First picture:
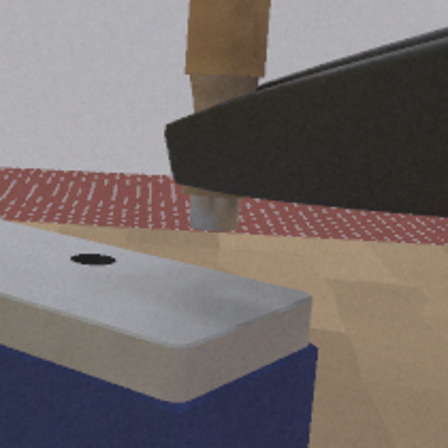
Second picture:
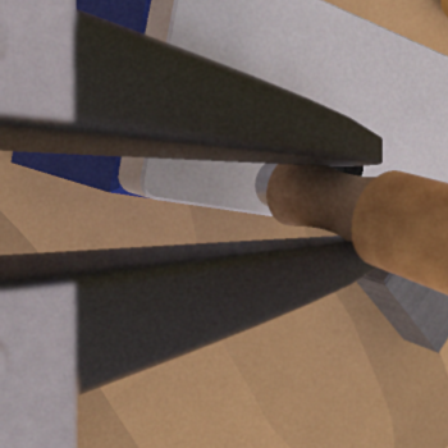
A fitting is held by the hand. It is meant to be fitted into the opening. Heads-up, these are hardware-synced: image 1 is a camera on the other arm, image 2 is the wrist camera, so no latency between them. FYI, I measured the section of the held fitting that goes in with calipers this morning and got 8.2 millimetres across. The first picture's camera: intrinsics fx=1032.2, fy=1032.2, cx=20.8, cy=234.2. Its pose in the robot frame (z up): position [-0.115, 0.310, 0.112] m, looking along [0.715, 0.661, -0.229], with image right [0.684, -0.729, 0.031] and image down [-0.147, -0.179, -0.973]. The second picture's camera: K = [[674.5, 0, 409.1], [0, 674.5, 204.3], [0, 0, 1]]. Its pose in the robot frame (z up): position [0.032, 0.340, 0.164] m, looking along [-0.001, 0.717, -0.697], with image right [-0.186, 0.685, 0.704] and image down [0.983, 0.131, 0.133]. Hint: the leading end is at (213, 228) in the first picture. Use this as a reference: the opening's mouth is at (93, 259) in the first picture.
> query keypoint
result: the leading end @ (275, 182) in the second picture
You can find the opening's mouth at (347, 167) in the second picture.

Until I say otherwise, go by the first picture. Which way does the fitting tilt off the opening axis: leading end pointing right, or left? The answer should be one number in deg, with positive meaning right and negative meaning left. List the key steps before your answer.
Leading end at (213, 228)
30 mm back along its center line: (226, 49)
If it were straight, that would be at (226, 49)
The difference has a component of 0.4 px right
At about 6.15 px/mm, that's 0.4 / 6.15 = 0.1 mm
Its back end leans asin(0.1 / 30) = 0° that way
Answer: 0
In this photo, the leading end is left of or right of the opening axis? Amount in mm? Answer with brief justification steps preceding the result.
Leading end at (213, 228), opening at (93, 259)
Gap along the axis ≈ 9.0 mm
Pushed straight in, it lands at (209, 278)
Its miss has a component of 117.1 px right
Scale that way ≈ 5.68 px/mm
Offset = 117.1 / 5.68 = 20.6 mm
Answer: Right, 20.6 mm
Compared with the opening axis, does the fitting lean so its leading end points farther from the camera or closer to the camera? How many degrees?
Closer, 5 deg
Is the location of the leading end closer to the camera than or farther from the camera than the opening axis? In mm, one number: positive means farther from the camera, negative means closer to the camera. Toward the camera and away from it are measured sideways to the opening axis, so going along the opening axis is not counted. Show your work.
The first picture: leading end at (213, 228), opening at (93, 259)
The second picture: leading end at (275, 182), opening at (347, 167)
Let g be the gap along the axis, d the offset away from the first picture's camera, and s the offset to the right in the first picture
s ≈ 20.6 mm
In the first picture it looks 6.4 mm out along the axis: 0.97 g + 0.25 d - 0.01 s = 6.4
In the second picture it looks 4.0 mm across the axis (down is positive): 0.85 d + 0.53 s = 4.0
Solving: g = 8.9 mm, d = -8.1 mm
Answer: -8.1
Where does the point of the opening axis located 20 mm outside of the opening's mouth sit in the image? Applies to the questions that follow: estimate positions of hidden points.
(98, 150)
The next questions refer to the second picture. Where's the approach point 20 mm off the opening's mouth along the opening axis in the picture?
(421, 178)
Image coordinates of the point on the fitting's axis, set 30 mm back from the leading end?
(411, 225)
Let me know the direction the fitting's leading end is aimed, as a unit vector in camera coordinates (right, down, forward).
[-0.72, -0.21, 0.66]
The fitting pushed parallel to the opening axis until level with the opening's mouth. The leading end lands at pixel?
(245, 176)
